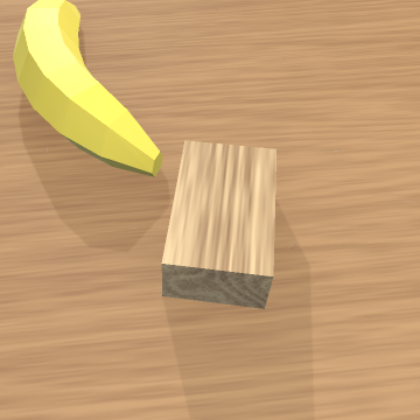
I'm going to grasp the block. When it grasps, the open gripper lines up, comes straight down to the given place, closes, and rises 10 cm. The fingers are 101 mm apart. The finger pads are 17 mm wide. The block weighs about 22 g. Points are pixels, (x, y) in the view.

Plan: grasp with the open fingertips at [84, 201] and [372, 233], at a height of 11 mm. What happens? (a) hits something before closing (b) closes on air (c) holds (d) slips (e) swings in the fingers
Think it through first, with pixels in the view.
Way in: clear.
The fingers overlap it by 8 mm from their tips.
Width at the pads: 33 mm
Once gripped, the pads press on it head-on.
Weight: about 22 g
Center of mass: [222, 219], 0 mm horizontally from the middle of where it's gripped
The pads can hold that.
Answer: c
